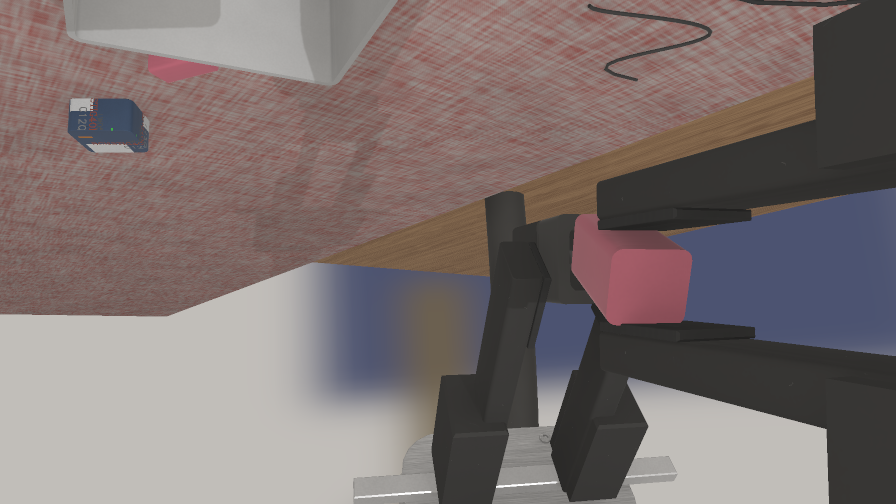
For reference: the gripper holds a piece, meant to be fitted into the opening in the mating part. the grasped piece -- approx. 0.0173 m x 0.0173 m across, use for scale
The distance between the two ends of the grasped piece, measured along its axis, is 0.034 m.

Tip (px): (605, 245)
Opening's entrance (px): (600, 258)
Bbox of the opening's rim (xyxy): [569, 226, 631, 291]
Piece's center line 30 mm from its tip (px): (642, 281)
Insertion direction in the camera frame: [-0.18, 0.04, 0.98]
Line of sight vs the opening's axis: 24 deg
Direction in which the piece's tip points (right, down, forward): [-0.03, -0.28, 0.96]
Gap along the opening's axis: 6.9 mm
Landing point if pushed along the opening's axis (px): (594, 247)
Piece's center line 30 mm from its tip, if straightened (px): (663, 238)
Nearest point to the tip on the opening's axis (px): (611, 258)

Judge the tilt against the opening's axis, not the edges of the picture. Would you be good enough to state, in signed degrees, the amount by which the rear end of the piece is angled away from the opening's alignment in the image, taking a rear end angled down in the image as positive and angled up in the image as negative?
+18°

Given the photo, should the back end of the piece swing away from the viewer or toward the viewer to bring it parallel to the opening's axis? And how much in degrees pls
Away, 10 deg

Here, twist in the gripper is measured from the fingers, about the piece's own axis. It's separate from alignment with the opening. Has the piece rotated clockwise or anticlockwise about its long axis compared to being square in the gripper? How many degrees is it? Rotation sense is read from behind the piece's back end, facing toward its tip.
Clockwise, 1 deg

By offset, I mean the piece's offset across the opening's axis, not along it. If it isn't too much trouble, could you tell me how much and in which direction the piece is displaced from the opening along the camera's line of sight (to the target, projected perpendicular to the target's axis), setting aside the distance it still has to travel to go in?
1.3 mm toward the camera

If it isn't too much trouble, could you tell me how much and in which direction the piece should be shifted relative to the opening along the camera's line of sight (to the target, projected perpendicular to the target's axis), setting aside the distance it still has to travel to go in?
1.3 mm away from the camera
